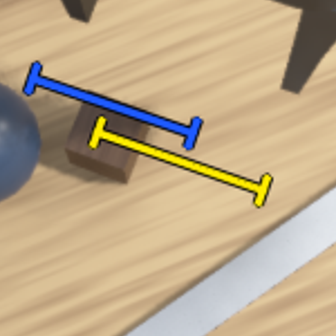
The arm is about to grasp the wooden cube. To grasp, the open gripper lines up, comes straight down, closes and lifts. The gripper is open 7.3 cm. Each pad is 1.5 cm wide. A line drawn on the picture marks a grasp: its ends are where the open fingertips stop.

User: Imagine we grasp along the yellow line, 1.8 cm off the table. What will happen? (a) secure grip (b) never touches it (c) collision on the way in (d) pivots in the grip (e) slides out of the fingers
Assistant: c
